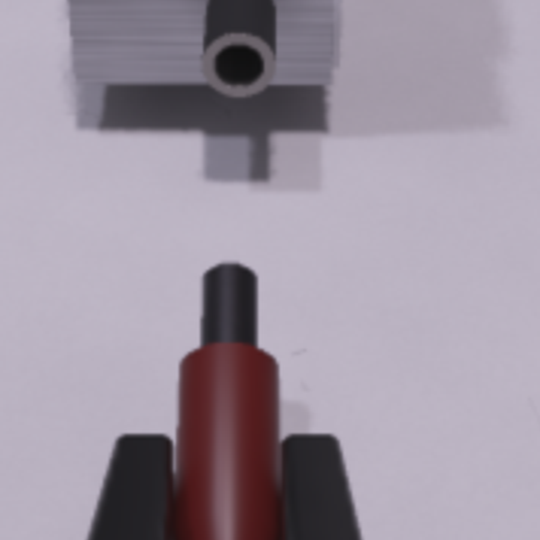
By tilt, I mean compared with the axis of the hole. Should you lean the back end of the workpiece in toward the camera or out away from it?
toward
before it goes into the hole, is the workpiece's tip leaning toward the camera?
yes
